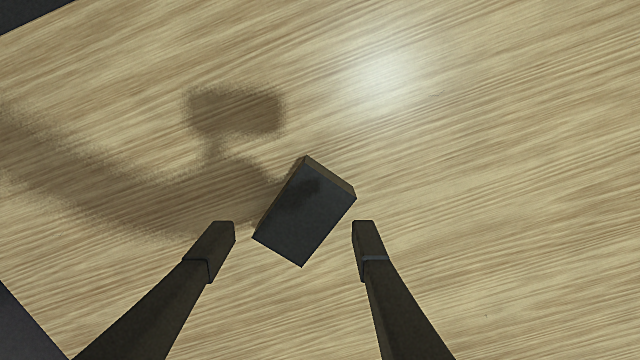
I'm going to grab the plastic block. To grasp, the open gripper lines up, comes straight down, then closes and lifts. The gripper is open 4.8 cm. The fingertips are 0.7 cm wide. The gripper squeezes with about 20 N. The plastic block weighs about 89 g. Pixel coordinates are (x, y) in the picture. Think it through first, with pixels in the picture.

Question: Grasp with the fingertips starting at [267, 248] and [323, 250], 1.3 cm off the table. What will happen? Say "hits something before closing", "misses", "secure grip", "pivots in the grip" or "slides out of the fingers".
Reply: Way in: clear.
The fingers overlap it by 1.5 cm from their tips.
They meet a corner or a slope.
That's too steep for friction to hold.
Answer: slides out of the fingers
